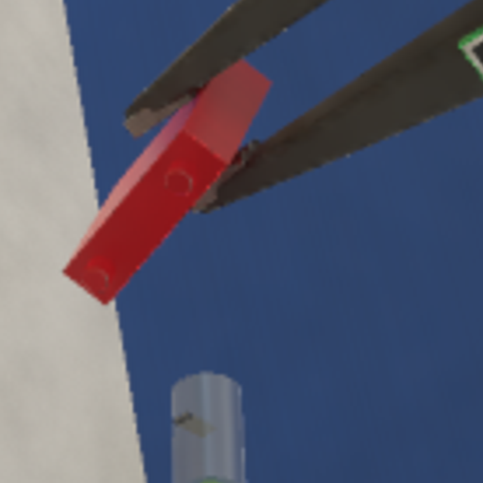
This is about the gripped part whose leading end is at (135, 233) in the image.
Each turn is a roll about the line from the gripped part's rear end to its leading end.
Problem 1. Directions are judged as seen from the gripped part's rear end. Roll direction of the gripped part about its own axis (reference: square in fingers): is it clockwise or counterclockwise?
clockwise
